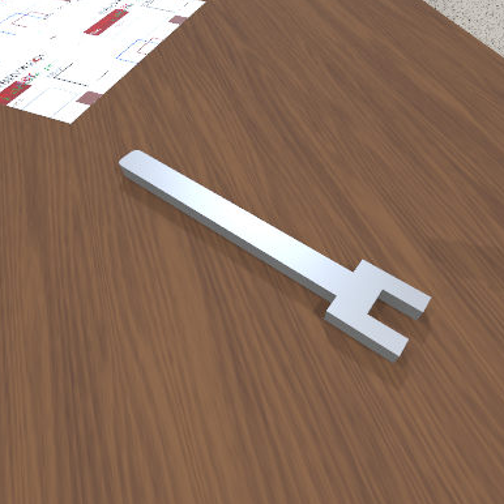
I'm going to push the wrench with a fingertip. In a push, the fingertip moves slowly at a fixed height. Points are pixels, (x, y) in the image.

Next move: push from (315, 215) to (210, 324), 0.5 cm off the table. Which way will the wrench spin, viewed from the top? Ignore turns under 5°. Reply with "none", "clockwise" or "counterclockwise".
clockwise
